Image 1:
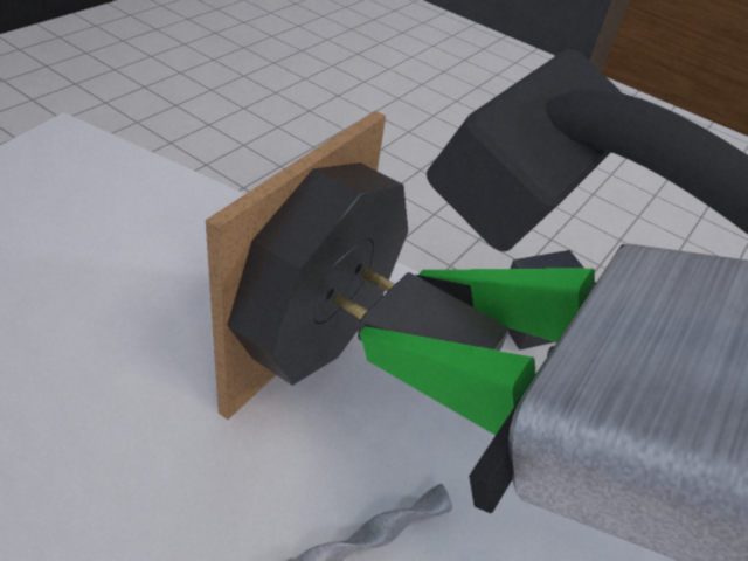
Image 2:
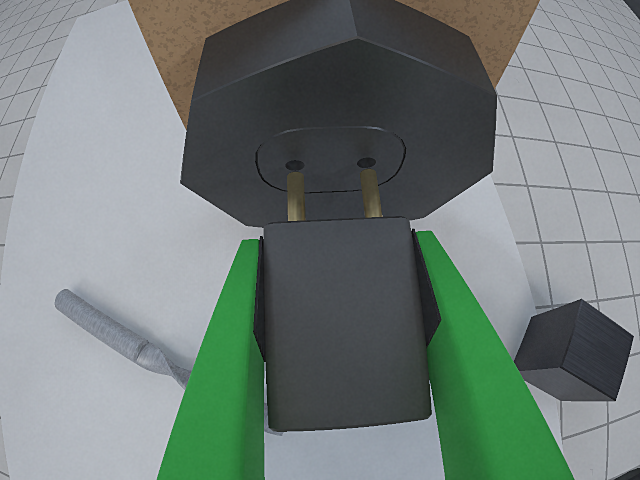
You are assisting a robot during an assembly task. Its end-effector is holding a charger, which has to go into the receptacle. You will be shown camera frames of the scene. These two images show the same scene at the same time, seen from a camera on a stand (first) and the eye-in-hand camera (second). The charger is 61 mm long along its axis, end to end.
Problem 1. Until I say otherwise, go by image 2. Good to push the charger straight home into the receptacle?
Yes. It's lined up and straight, so guide it straight in.
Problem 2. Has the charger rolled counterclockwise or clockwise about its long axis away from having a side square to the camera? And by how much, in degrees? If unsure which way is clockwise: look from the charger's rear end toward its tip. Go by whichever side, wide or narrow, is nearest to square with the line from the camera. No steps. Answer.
5 degrees clockwise
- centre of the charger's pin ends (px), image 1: [350, 284]
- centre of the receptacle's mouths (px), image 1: [344, 281]
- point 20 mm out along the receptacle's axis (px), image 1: [386, 305]
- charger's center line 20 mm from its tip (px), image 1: [392, 309]
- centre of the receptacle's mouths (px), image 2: [330, 164]
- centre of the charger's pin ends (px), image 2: [331, 173]
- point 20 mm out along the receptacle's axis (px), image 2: [336, 233]
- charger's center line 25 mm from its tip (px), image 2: [339, 265]
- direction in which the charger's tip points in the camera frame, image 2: [-0.06, -0.93, 0.36]
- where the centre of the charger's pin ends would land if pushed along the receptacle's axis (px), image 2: [331, 164]
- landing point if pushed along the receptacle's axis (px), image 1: [344, 281]
